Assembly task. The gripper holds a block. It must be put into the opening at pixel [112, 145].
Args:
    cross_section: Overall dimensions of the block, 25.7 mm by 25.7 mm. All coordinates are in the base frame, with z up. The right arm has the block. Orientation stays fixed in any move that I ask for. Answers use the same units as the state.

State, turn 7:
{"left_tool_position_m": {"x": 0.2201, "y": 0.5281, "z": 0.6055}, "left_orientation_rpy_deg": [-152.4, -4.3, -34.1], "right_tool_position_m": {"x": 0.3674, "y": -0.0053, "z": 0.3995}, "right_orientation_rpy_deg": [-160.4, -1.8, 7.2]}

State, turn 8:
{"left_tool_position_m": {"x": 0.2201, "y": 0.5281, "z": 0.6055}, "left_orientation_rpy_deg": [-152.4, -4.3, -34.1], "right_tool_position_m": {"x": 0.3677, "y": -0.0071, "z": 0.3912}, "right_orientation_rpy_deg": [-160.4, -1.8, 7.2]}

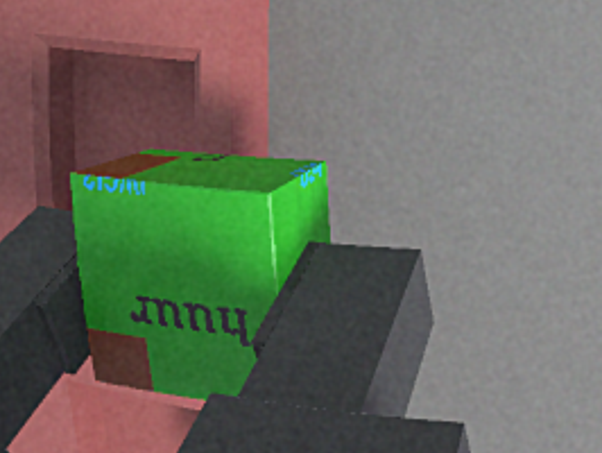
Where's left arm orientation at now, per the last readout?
[-152.4, -4.3, -34.1]
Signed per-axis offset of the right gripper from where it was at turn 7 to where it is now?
{"x": 0.0003, "y": -0.0018, "z": -0.0083}
